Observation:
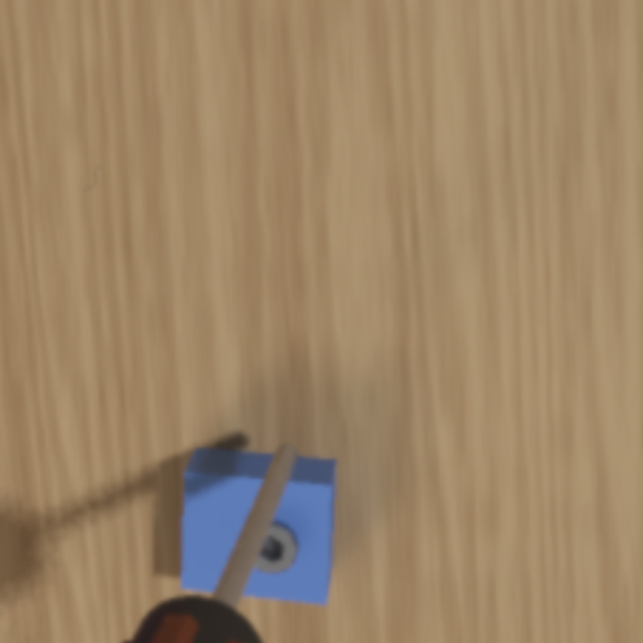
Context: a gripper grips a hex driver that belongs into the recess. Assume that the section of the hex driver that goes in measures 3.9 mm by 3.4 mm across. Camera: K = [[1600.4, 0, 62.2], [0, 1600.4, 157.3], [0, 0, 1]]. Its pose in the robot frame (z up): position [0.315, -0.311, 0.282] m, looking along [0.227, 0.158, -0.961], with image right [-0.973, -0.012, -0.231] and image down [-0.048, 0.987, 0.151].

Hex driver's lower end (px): (287, 452)
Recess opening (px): (270, 549)
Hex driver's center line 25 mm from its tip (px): (261, 514)
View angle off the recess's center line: 23 degrees
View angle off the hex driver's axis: 25 degrees
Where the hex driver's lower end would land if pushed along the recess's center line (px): (289, 446)

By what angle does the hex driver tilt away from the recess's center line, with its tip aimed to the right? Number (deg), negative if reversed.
+3

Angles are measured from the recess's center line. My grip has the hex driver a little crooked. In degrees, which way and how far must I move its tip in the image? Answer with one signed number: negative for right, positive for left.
3°

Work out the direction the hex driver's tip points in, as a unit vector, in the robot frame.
[-0.07, -0.07, -1.00]

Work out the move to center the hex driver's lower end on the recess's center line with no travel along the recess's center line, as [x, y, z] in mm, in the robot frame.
[2.7, 19.1, 0.0]

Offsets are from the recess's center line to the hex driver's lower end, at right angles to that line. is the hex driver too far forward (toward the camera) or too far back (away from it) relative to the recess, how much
too far forward, 19.2 mm

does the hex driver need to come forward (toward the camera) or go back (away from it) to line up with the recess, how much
back, 19.2 mm

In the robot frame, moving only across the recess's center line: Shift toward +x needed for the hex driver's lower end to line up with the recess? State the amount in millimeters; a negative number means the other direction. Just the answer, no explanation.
+2.7

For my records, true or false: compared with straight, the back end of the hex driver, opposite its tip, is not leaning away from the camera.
False

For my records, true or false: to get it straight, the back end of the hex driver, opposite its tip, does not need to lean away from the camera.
True

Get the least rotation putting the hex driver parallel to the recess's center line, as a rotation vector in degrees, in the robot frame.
[4, -4, 0]

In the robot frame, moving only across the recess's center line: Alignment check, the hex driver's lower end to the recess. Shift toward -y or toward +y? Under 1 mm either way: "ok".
+y

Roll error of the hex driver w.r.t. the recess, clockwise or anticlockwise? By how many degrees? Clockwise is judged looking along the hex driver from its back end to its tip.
Can't tell exactly from this view: probably between 11 degrees clockwise and 21 degrees anticlockwise. A closer look or another angle would help.
